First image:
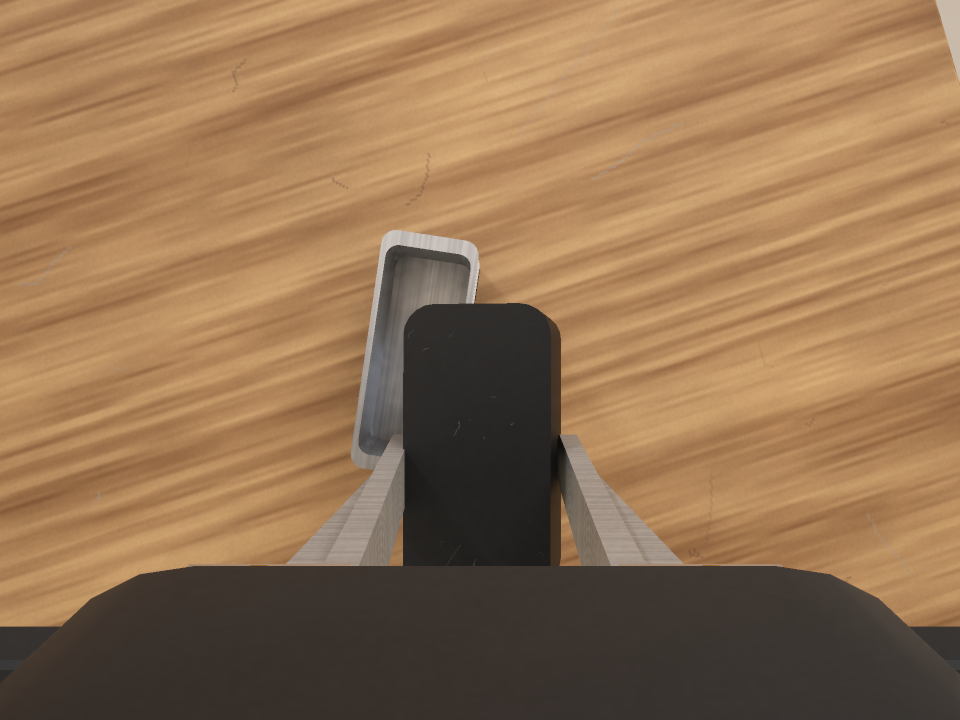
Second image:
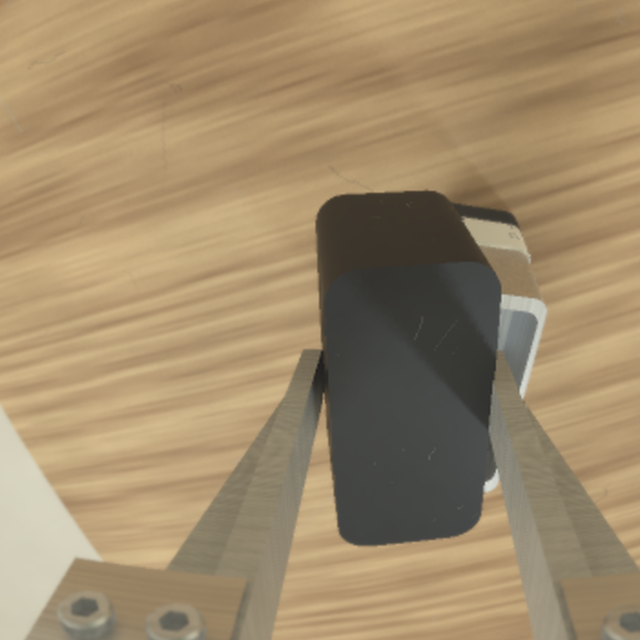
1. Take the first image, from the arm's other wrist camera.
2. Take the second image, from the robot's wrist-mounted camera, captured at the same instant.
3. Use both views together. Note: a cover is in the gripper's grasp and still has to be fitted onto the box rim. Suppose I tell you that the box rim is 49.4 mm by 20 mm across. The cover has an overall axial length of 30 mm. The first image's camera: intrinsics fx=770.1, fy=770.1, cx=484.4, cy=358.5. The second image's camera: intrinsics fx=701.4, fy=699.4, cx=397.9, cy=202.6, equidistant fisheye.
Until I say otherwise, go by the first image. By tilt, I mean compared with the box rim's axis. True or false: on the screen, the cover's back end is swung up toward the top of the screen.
True
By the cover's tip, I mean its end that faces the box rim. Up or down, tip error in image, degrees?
Down 1.9°
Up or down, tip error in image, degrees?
Down 1.9°
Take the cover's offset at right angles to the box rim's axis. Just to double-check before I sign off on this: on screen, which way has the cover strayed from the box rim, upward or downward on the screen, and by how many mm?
Downward, 19 mm
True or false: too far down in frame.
True
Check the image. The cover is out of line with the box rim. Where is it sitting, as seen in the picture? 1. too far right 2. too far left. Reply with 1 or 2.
1
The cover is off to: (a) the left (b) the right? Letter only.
b
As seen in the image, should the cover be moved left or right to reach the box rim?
Left
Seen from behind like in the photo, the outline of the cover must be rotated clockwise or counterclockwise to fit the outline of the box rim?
clockwise
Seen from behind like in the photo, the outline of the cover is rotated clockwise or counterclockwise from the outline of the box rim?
counterclockwise
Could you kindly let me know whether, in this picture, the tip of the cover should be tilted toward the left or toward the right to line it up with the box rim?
The tip should be tilted toward the left.
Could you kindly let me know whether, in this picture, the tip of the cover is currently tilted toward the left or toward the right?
The tip is tilted toward the right.
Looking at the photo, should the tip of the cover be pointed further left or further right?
It should be pointed further left.
